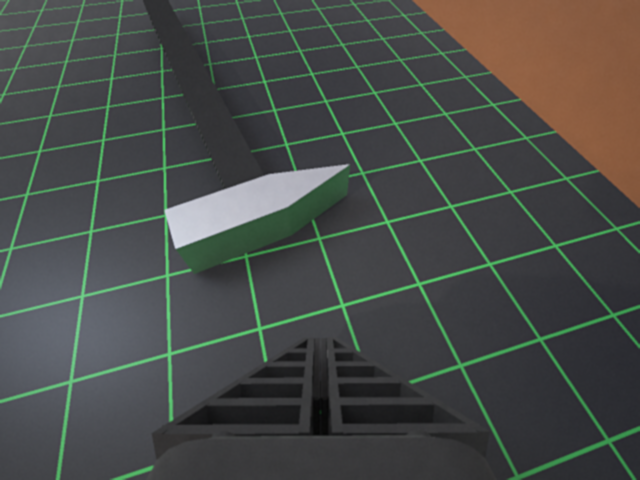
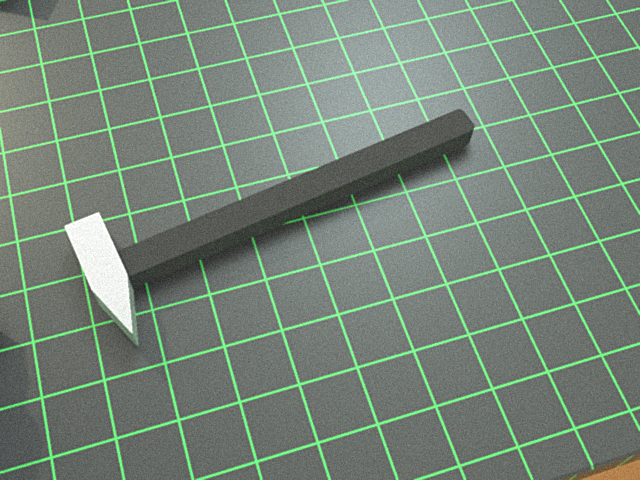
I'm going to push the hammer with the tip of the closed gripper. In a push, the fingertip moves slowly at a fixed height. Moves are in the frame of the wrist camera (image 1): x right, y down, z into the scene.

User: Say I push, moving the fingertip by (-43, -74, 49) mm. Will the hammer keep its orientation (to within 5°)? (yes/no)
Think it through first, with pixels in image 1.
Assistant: The push goes from (320, 356) to (237, 178).
In image 1, it goes mostly up.
The center of mass is at (239, 184).
The push's line passes through the center of mass.
Pushing up, through the center of mass, slides it with almost no turn.
Answer: yes

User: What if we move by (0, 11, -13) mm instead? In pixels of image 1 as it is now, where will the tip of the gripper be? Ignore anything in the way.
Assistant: (320, 406)
